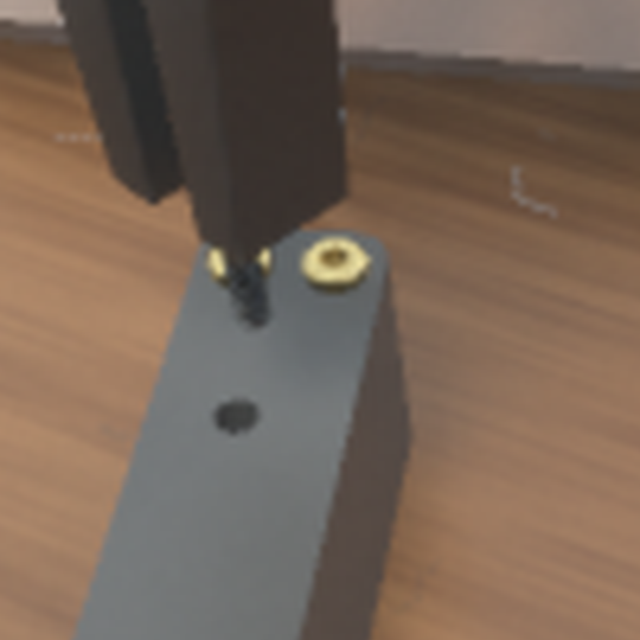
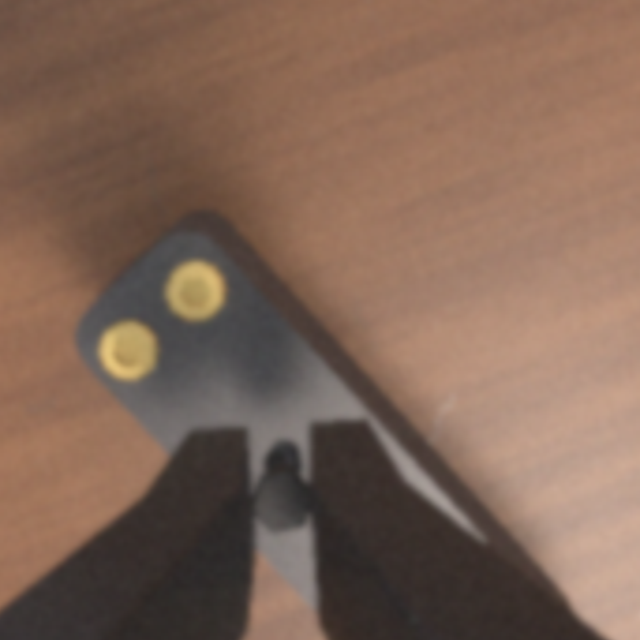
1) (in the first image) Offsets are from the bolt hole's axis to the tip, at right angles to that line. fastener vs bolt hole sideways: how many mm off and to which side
3.1 mm, right
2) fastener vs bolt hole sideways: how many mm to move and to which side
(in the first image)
3.1 mm, left
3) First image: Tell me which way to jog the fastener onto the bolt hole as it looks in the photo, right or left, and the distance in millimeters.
Left, 3.1 millimeters
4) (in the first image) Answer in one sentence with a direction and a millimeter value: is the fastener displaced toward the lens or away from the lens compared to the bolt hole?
It is displaced 1.3 mm away from the lens.
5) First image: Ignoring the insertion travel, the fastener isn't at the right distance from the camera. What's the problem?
It's too far from the camera.
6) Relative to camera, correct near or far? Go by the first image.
Near
